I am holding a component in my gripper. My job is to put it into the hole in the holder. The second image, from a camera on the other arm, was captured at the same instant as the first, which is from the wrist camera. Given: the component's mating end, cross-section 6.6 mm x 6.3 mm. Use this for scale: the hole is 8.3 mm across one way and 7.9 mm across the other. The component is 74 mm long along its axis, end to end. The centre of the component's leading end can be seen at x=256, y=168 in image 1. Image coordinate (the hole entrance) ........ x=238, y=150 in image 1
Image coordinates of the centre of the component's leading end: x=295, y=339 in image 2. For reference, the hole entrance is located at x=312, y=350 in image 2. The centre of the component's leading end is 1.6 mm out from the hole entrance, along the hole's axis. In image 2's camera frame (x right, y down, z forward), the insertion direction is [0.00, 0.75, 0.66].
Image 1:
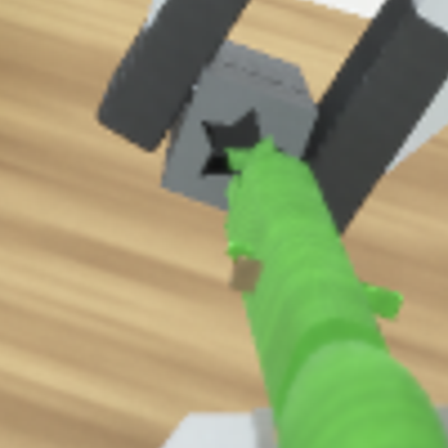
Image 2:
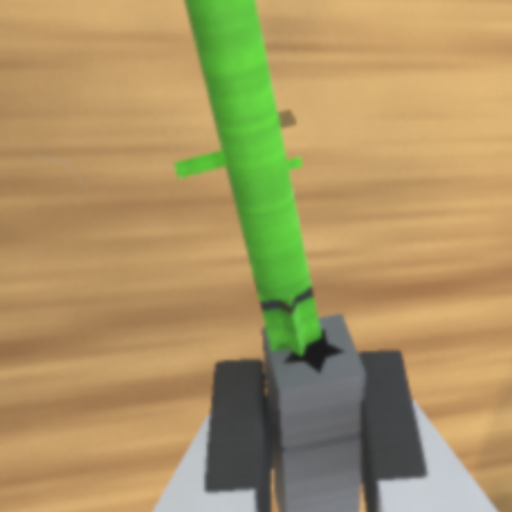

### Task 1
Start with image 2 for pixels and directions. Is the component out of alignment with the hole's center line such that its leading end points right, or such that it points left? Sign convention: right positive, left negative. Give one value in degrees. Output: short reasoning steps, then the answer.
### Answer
Leading end at x=295, y=339
30 mm back along its center line: x=247, y=128
If it were straight, that would be at x=287, y=134
The difference has a component of 39.8 px left
At about 9.58 px/mm, that's 39.8 / 9.58 = 4.2 mm
Its rear end leans asin(4.2 / 30) = 8° that way, so its leading end points right
Answer: 8
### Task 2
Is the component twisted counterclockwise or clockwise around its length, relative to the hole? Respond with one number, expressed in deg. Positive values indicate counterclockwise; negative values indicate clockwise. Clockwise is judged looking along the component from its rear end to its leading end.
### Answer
2
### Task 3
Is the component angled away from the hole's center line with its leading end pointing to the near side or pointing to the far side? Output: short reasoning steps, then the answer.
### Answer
If it were straight, the component would be seen about 45° from end-on
It's seen about 50° from end-on
Its rear end leans 50 - 45 = 5° to the far side, so its leading end points to the near side
Answer: near side
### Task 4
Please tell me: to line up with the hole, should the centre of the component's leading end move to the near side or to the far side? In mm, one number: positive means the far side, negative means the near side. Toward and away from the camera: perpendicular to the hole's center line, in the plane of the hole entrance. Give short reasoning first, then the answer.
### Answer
Leading end at x=295, y=339, hole at x=312, y=350
Gap along the axis ≈ 1.6 mm
Pushed straight in, it lands at x=295, y=348
Its miss has a component of 1.9 px to the far side
Scale that way ≈ 5.51 px/mm
Offset = 1.9 / 5.51 = 0.3 mm
Answer: -0.3
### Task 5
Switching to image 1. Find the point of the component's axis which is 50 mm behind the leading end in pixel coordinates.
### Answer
x=336, y=402
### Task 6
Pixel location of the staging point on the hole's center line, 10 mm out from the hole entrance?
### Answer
x=239, y=169
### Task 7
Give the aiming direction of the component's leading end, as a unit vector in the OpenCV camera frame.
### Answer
[-0.01, -0.29, 0.96]
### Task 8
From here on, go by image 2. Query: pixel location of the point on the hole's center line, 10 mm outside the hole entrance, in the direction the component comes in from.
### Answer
x=311, y=292
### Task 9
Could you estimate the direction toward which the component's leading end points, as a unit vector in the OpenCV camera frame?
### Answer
[0.14, 0.79, 0.60]
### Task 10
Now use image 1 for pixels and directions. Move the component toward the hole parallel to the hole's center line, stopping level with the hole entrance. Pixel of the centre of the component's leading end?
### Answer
x=256, y=165
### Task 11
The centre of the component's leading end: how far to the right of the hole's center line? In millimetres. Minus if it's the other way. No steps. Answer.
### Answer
1.7
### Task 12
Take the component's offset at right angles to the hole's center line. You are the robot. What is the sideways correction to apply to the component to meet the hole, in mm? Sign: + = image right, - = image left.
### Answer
-1.7 mm
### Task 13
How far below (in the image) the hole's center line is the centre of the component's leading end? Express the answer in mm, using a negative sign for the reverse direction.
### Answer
1.4
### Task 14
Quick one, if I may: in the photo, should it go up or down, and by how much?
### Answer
Up, 1.4 mm
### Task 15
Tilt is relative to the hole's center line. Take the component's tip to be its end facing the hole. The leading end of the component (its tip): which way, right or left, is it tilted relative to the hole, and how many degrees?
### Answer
Left, 5°
